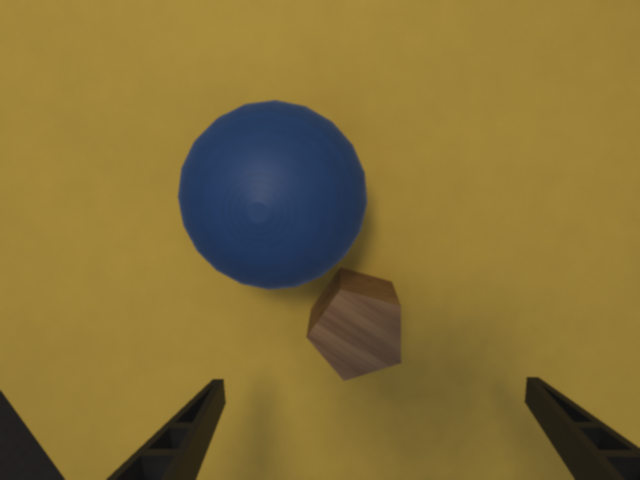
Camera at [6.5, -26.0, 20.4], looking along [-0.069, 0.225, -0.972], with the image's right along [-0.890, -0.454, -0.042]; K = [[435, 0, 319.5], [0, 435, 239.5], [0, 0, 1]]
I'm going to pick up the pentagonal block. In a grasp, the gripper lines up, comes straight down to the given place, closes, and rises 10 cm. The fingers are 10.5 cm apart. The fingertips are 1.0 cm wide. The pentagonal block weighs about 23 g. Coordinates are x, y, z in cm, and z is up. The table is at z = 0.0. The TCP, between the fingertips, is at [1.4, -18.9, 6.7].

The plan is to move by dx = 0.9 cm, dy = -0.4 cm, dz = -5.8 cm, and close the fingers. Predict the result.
It's held firmly, and lifts cleanly.

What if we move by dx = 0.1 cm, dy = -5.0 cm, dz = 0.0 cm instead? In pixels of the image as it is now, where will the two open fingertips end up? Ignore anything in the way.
[284, 270] and [611, 264]

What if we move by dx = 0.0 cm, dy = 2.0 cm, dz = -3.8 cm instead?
[229, 378] and [465, 376]
